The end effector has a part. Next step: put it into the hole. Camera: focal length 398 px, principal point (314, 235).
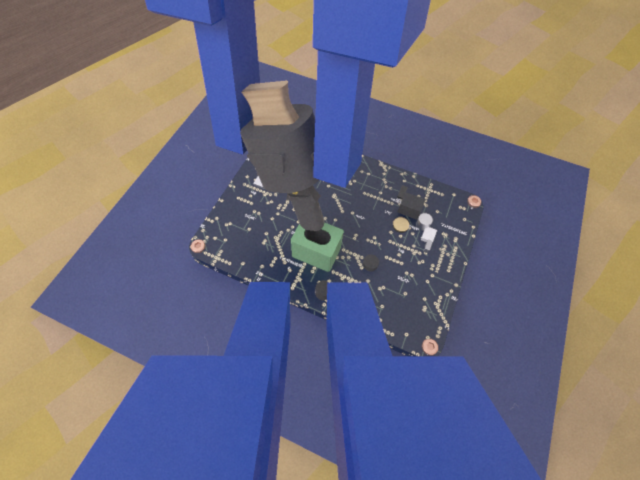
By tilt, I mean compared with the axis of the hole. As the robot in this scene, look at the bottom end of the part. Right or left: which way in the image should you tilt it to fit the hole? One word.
left
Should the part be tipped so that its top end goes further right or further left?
right
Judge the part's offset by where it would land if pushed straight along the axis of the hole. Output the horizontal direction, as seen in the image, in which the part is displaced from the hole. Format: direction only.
left
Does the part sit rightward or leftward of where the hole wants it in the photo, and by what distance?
Leftward, 2.0 mm
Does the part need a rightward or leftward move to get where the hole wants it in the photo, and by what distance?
Rightward, 2.0 mm
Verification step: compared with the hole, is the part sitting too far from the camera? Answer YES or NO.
NO
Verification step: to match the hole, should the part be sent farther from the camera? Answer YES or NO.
YES
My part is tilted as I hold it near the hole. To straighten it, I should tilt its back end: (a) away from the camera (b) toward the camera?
b
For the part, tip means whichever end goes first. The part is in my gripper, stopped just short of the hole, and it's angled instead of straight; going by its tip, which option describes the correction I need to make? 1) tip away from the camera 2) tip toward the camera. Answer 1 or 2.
1
